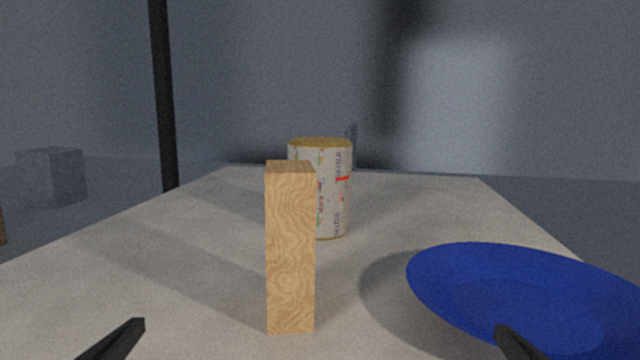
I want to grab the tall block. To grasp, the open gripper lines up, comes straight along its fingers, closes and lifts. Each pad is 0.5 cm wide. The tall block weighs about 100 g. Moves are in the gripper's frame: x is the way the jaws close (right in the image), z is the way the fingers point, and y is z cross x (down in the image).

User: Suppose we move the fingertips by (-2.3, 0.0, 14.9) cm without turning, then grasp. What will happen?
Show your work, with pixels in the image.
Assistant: Open fingertips: (214, 194) and (362, 196)
Their height above the table: 9.0 cm
Way in: clear.
The fingers overlap it by 2.9 cm from their tips.
Width at the pads: 3.3 cm
Once gripped, the pads press on it head-on.
Weight: about 100 g
Center of mass: (289, 243)
The pads can hold that.
Answer: It's held firmly, and lifts cleanly.
